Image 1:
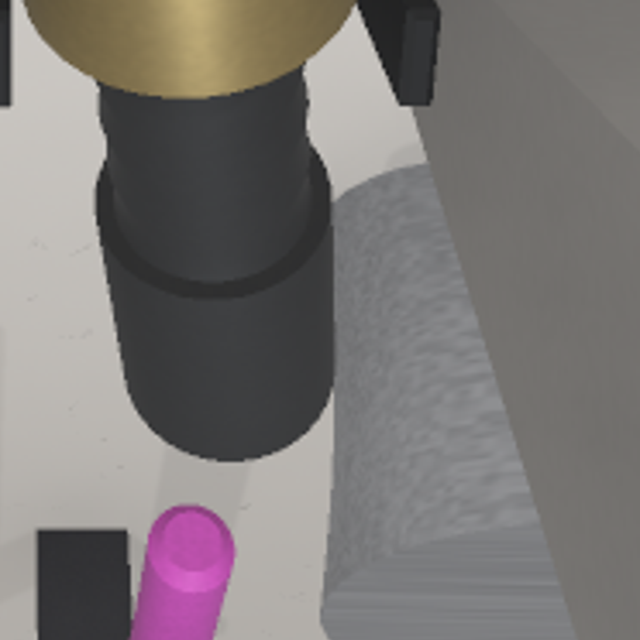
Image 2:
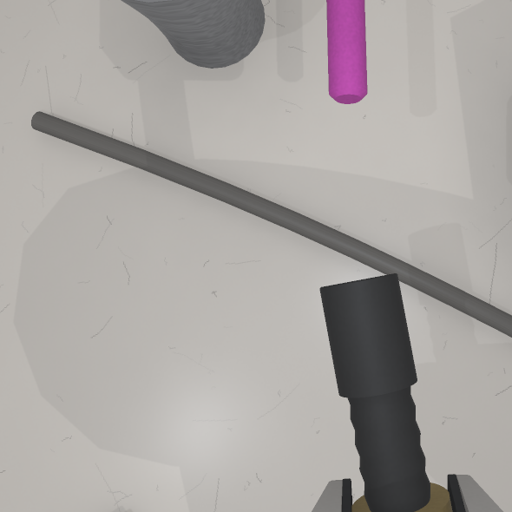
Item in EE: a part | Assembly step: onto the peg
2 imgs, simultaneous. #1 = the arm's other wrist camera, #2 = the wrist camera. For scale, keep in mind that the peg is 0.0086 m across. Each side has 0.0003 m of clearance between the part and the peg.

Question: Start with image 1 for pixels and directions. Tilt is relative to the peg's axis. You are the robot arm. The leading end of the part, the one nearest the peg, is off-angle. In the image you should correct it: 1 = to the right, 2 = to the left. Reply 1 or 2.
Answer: 2

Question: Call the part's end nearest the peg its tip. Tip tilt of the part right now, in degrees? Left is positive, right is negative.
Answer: -9.2°

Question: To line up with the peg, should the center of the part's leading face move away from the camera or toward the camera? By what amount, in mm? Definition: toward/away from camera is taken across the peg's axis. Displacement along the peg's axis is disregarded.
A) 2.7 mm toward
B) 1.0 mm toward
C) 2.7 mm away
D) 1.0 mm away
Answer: C

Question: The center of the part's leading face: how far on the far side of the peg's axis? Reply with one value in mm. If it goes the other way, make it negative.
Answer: -2.7
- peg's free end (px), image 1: [192, 541]
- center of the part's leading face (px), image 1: [228, 363]
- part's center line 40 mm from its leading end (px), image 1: [196, 37]
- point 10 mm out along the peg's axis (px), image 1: [202, 497]
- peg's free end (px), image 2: [348, 99]
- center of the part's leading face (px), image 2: [358, 280]
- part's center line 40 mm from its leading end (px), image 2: [393, 468]
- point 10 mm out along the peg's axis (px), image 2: [349, 143]
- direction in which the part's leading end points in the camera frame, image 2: [-0.18, -0.98, 0.04]
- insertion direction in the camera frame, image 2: [-0.03, -1.00, 0.08]
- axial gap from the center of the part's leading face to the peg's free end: 40.3 mm
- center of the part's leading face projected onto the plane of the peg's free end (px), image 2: [353, 94]
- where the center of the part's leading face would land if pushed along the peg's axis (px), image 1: [183, 567]

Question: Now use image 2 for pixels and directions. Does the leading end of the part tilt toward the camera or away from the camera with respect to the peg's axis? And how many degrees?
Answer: toward, 2.2°

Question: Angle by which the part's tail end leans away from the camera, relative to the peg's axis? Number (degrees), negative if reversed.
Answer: 2.2
